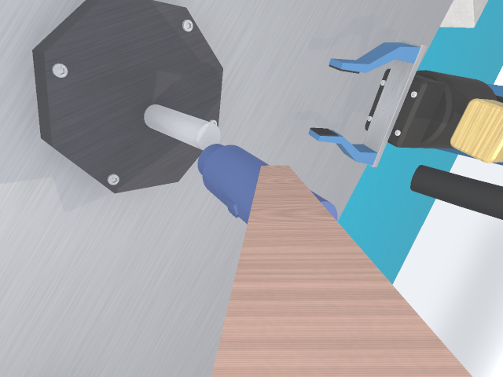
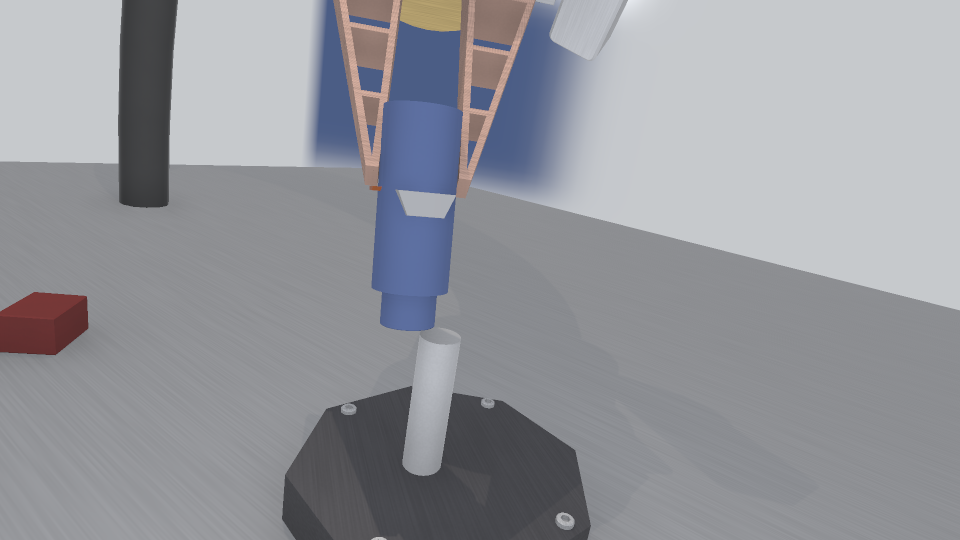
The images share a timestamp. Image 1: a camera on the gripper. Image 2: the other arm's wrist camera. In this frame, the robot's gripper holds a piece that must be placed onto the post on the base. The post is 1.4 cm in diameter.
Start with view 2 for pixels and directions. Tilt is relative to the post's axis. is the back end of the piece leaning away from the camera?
yes
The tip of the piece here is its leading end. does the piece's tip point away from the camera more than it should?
no
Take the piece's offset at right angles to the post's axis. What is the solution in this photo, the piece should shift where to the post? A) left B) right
B
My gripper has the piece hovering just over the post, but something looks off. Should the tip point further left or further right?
Further left.
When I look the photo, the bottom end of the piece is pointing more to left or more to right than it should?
right
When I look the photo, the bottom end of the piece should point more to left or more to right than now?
left
